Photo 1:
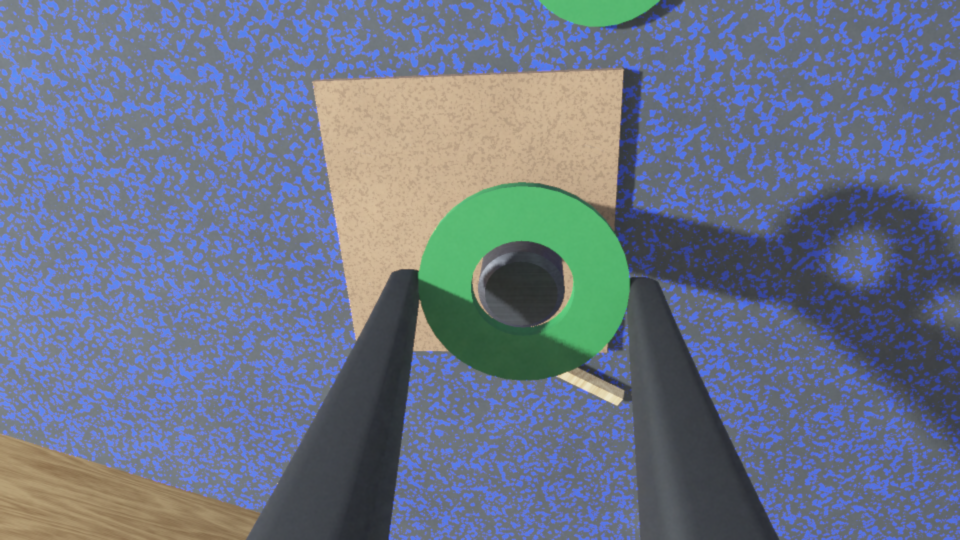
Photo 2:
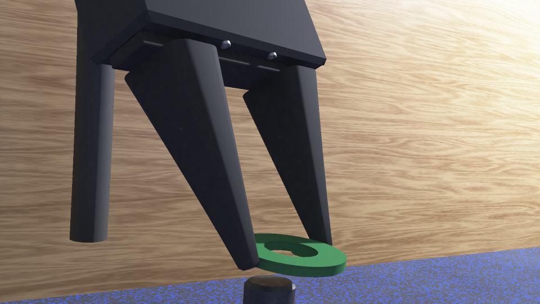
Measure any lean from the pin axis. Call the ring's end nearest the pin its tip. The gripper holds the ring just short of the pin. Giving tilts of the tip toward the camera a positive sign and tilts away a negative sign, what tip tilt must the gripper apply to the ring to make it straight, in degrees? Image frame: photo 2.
+3°
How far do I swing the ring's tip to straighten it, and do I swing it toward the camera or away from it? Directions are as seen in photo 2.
3°, toward the camera
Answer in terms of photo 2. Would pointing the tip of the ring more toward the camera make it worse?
No
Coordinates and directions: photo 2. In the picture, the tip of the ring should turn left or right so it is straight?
right
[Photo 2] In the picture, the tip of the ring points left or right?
left
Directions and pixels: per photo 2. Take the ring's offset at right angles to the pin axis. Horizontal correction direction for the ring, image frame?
left
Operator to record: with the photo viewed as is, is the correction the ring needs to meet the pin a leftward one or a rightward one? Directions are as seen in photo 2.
Leftward
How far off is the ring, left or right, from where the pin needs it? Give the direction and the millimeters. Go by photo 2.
8.0 mm right
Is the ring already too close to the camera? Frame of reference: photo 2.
Yes
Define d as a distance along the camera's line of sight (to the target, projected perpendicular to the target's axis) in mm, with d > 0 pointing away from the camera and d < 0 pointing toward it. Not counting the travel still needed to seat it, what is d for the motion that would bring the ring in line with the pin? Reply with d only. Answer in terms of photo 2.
6.1
